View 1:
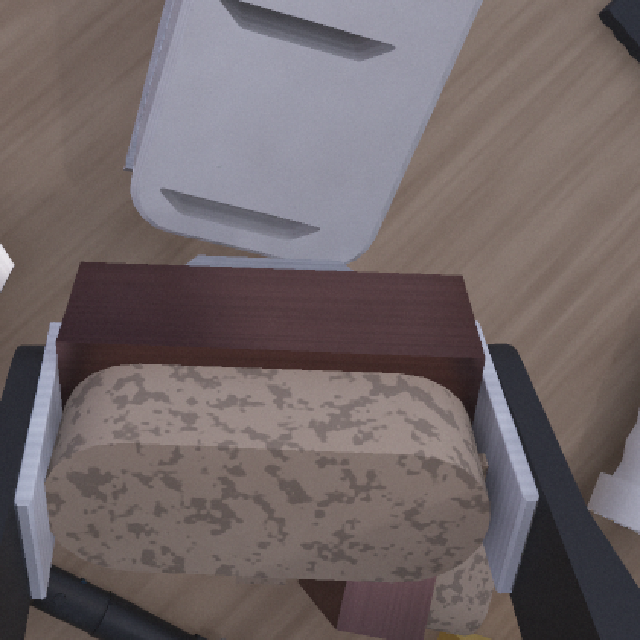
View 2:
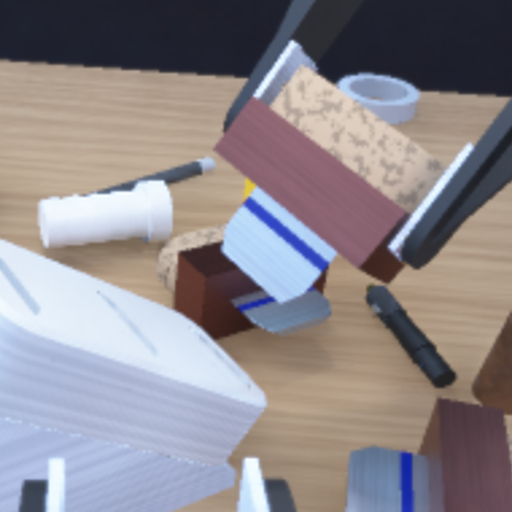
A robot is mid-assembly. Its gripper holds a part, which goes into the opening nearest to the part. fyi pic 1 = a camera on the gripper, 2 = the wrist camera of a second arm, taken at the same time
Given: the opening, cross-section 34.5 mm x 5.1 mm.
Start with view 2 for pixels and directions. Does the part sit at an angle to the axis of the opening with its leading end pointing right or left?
left
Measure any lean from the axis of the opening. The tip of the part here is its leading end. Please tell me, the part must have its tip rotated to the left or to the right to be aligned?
To the right.
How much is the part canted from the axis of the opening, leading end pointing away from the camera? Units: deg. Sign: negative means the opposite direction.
1
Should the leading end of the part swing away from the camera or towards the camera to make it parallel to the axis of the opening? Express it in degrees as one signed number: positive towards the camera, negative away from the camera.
1
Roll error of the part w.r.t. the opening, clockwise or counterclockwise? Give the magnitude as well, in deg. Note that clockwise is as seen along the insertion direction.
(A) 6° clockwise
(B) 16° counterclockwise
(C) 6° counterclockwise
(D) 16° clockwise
B
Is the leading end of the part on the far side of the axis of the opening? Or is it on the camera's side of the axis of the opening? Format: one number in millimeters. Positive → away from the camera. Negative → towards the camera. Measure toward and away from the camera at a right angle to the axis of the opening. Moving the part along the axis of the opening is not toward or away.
-4.2
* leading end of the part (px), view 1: (268, 265)
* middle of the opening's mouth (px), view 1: (238, 217)
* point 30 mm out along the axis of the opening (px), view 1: (242, 306)
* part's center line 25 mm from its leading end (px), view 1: (267, 356)
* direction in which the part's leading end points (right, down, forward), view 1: [0.03, -0.51, 0.86]
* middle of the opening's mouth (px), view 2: (222, 358)
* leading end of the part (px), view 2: (252, 277)
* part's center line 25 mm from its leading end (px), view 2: (305, 211)
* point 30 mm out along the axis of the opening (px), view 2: (278, 280)
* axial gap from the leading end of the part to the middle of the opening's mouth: 26.8 mm
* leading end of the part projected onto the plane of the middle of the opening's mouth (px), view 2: (202, 347)
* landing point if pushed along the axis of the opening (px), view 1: (262, 190)
